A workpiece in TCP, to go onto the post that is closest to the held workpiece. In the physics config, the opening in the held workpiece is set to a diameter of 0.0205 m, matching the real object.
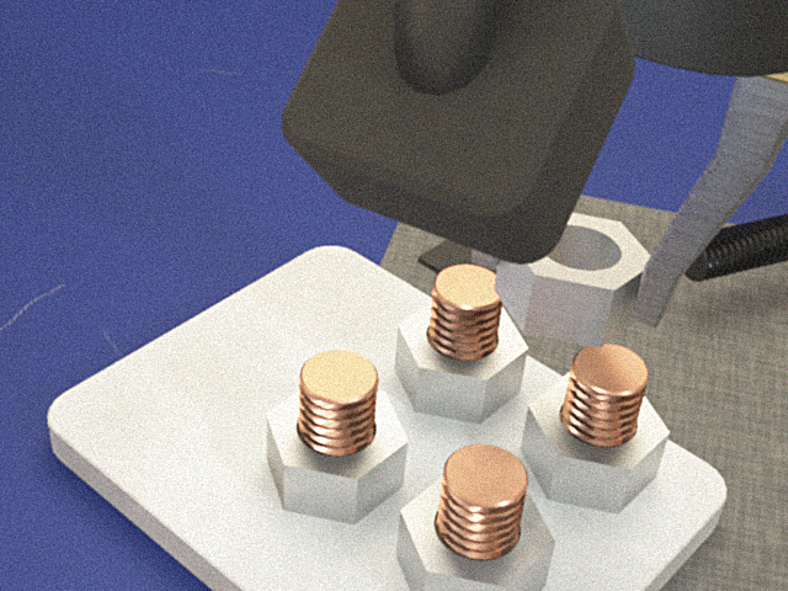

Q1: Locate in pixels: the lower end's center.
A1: [566, 304]

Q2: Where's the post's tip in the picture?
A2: [610, 367]

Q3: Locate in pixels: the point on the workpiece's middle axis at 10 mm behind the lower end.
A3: [573, 271]

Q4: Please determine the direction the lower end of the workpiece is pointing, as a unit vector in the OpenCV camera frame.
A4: [-0.10, 0.82, 0.56]

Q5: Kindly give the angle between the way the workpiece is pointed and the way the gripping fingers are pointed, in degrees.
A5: 5

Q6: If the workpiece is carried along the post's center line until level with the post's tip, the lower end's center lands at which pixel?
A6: [558, 346]

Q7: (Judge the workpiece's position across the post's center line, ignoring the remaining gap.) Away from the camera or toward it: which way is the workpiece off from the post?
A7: away

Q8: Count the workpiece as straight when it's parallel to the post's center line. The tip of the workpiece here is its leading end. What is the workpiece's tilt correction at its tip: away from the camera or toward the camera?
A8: The tip needs 5° away from the camera.

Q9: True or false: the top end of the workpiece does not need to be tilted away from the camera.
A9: True

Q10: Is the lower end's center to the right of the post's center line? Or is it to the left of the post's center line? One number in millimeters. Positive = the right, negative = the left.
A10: -14

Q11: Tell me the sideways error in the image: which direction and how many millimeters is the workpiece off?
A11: Left, 14 mm

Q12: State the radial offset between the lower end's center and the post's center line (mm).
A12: 14
